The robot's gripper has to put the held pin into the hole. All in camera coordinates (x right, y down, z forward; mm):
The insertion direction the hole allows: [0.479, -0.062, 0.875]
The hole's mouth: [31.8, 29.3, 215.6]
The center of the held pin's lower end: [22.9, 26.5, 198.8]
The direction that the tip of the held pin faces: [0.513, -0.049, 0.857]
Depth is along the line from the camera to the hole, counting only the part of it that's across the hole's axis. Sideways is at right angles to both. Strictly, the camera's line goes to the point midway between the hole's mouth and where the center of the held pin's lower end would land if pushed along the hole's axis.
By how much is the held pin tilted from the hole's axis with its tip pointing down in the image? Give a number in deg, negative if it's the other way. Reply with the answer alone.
+2
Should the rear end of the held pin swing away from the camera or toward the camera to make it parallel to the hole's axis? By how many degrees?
toward, 2 degrees
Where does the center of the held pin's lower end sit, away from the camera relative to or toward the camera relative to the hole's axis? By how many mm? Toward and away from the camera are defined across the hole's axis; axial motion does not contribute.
toward, 2.1 mm
